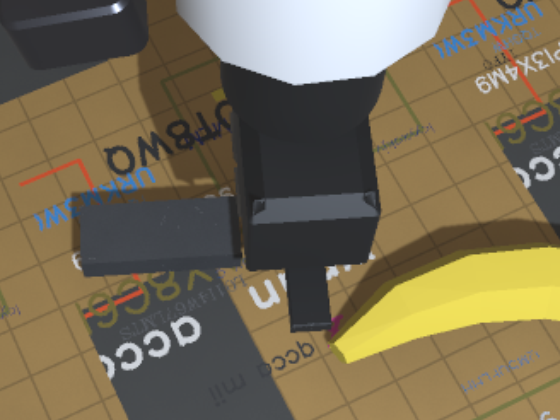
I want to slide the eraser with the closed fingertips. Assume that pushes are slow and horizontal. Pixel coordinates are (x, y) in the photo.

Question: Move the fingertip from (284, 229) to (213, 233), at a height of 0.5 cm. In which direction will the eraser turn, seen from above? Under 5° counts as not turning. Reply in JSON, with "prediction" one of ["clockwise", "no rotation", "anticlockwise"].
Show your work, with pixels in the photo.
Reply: In the photo, it goes mostly left.
The center of mass is at (160, 236).
The push's line passes through the center of mass.
Pushing left, through the center of mass, slides it with almost no turn.
Answer: {"prediction": "no rotation"}
